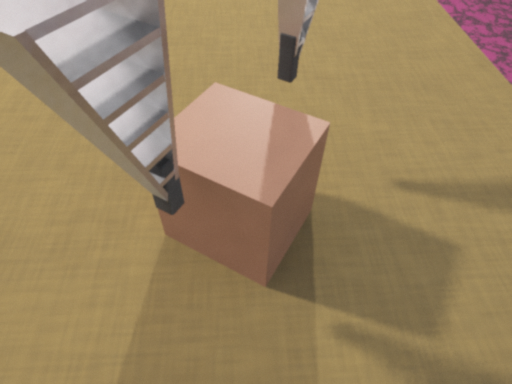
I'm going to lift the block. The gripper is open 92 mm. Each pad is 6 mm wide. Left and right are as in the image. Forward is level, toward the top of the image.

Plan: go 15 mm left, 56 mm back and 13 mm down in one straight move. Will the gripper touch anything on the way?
Yes
